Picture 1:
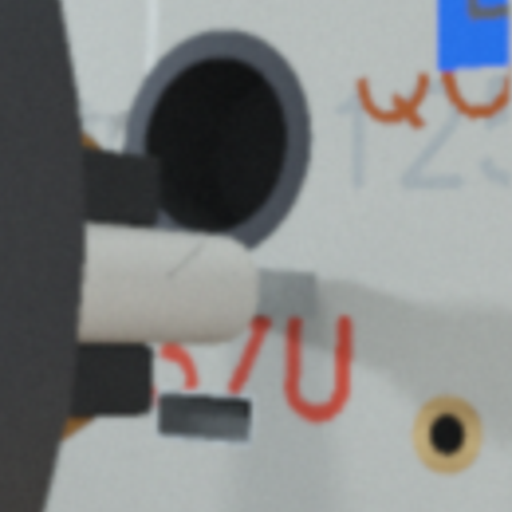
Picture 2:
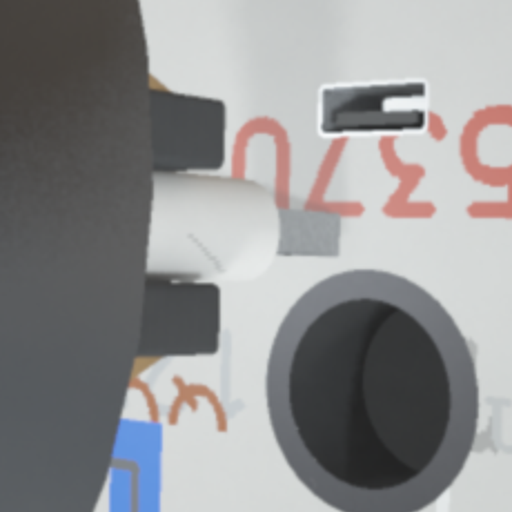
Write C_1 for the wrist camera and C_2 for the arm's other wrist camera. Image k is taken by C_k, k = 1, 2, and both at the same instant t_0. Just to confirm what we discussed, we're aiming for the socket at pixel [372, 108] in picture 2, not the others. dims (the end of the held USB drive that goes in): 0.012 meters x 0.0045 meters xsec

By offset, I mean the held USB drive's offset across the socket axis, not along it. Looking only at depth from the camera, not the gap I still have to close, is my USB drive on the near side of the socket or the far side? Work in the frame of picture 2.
It's on the far side.

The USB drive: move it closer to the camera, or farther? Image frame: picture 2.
Closer

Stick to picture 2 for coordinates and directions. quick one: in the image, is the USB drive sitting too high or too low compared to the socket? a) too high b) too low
b
